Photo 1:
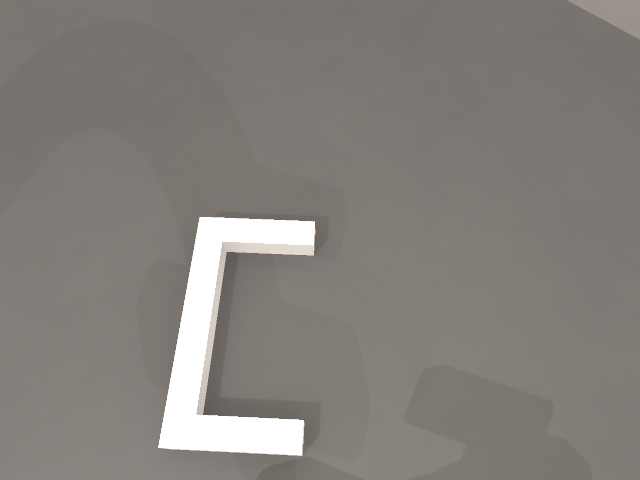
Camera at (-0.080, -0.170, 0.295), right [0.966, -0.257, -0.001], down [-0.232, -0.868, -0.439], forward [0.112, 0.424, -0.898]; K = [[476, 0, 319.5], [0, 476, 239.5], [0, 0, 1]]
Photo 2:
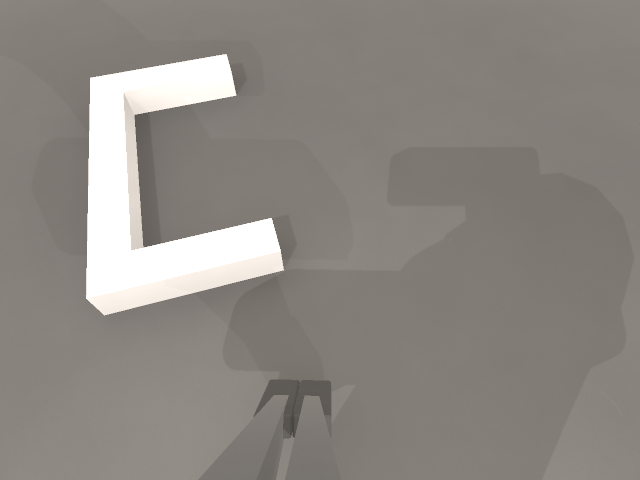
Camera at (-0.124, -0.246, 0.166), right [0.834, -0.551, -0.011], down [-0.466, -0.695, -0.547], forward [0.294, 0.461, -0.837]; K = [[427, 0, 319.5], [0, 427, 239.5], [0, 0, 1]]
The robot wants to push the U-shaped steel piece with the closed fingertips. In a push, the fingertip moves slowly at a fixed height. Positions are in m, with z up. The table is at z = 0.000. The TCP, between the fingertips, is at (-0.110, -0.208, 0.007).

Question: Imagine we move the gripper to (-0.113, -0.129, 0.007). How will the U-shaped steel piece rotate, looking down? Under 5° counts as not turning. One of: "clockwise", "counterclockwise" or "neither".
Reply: neither
